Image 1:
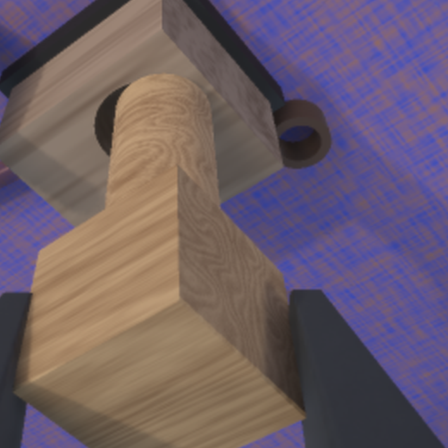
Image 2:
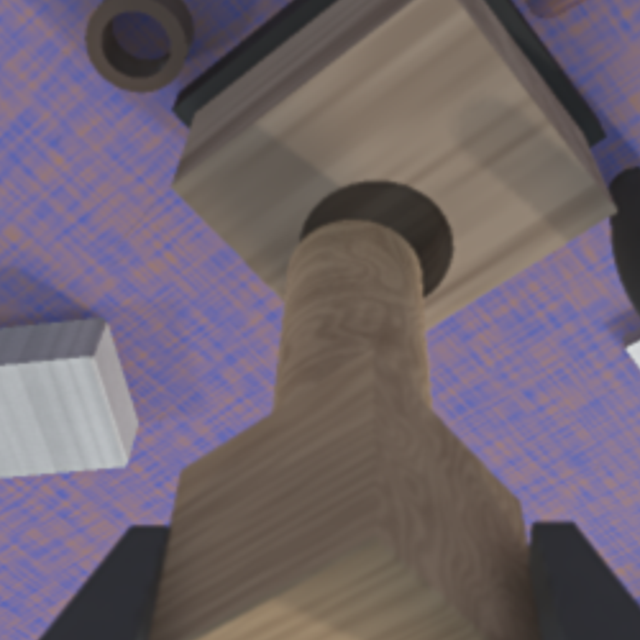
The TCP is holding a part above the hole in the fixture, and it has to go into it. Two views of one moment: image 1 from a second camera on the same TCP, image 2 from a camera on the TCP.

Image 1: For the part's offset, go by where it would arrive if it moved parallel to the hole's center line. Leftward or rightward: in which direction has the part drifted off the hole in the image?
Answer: Rightward
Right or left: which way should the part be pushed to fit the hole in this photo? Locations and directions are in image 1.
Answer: It should be pushed to the left.
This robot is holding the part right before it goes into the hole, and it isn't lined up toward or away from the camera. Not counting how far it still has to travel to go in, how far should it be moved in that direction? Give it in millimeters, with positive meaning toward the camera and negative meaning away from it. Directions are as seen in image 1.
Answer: -6 mm
